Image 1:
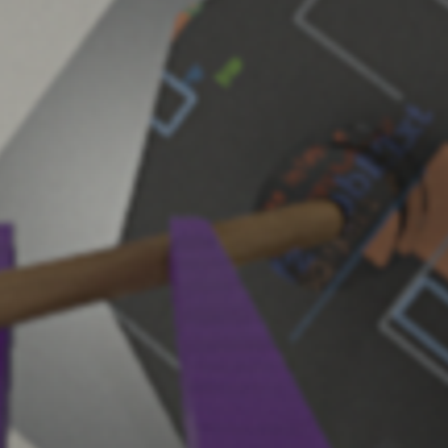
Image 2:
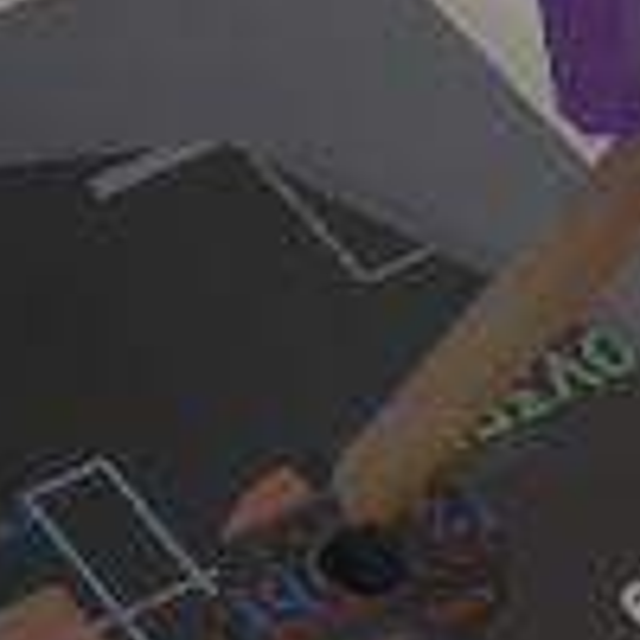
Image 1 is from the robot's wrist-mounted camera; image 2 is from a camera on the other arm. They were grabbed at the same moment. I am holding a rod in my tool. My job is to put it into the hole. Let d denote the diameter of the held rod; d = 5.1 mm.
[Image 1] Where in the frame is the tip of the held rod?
(323, 220)

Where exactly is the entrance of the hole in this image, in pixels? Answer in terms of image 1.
(324, 219)

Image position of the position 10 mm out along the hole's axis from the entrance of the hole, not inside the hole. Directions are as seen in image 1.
(315, 226)

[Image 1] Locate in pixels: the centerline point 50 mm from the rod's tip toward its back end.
(75, 281)

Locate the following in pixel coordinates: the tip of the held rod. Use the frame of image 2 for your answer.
(368, 486)

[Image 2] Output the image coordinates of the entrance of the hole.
(365, 560)

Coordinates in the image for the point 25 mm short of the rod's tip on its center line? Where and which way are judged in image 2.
(572, 254)

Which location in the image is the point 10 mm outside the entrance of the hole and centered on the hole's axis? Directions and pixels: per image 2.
(384, 456)

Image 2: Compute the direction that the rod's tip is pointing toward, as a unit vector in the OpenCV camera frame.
[-0.31, 0.46, 0.83]

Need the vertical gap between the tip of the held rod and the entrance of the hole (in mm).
7.4 mm

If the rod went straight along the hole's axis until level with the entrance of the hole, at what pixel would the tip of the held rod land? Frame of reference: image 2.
(354, 562)

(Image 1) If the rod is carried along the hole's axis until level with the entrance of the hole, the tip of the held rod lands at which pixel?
(329, 215)

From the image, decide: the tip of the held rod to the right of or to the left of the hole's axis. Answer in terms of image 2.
left

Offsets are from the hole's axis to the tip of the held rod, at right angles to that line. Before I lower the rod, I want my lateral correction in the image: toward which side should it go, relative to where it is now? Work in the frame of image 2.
The right.

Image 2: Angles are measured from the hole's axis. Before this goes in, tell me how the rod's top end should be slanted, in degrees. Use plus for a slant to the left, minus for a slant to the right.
+21°

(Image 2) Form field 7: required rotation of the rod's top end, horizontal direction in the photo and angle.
Left, 21°
